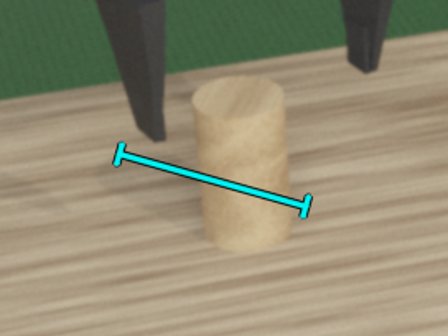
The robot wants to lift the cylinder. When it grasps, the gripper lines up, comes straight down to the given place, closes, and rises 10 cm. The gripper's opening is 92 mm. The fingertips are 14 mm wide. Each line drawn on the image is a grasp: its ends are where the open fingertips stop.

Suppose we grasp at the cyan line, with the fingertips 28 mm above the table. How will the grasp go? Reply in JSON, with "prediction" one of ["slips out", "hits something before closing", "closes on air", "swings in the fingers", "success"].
{"prediction": "success"}
